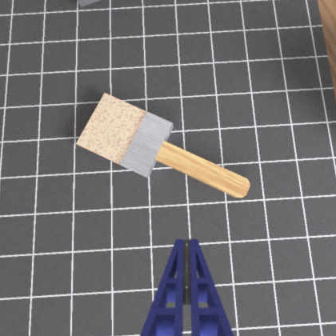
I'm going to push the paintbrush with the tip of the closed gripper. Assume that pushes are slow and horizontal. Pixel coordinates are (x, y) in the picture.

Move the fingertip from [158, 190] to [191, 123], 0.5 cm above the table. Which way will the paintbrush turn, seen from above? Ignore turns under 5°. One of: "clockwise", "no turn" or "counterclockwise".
counterclockwise
